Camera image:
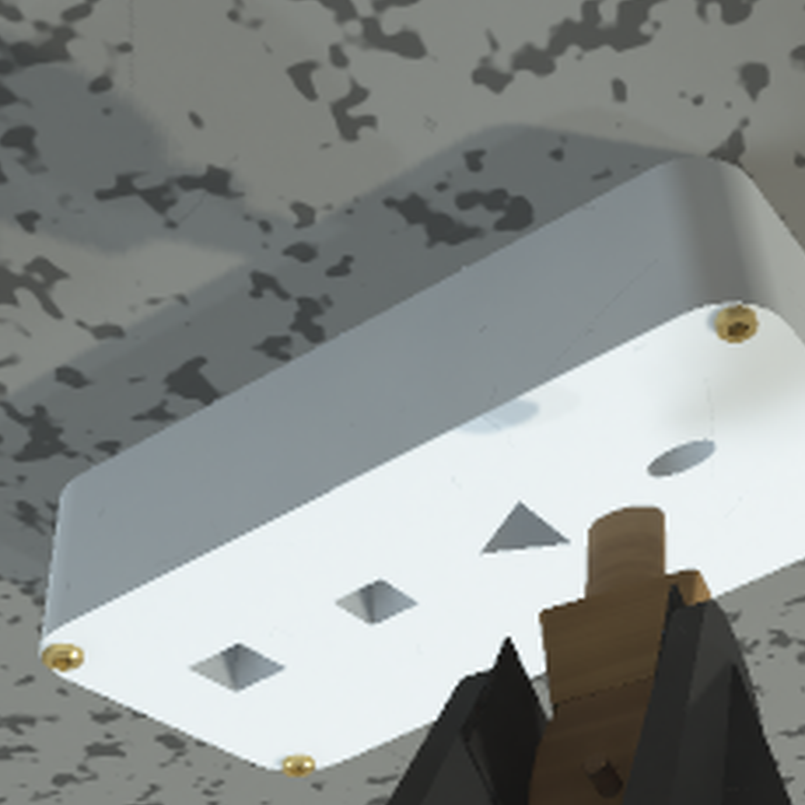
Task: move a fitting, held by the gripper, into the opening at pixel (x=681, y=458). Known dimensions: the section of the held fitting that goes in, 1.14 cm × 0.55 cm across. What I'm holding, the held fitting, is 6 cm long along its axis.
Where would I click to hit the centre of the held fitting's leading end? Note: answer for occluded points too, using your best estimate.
(626, 521)
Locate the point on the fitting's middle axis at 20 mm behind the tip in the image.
(624, 626)
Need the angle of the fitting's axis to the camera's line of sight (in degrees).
42.3
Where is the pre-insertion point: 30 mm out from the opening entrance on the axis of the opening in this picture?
(711, 625)
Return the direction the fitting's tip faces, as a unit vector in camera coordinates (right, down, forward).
[-0.07, -0.65, 0.76]
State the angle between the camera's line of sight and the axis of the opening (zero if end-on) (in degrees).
52.2
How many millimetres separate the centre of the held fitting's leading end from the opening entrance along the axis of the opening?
17 mm
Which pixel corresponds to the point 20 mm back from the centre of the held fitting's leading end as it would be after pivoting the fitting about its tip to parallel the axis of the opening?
(644, 644)
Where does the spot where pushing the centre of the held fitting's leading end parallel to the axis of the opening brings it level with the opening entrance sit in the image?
(612, 428)
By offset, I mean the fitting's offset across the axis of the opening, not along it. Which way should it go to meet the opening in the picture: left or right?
Right
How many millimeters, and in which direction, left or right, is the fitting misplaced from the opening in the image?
9 mm, left
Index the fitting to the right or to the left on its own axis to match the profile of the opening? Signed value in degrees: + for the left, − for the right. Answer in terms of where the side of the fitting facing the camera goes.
10.7
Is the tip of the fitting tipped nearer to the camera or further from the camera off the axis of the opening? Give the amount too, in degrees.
12.6° further
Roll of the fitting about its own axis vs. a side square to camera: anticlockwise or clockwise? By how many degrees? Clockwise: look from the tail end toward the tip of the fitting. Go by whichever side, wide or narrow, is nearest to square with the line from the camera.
22.4° anticlockwise
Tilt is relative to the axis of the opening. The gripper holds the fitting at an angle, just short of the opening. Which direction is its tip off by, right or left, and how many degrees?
Right, 6.0 degrees
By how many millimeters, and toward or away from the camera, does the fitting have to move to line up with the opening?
10 mm away from the camera.
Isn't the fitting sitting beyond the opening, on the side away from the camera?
No
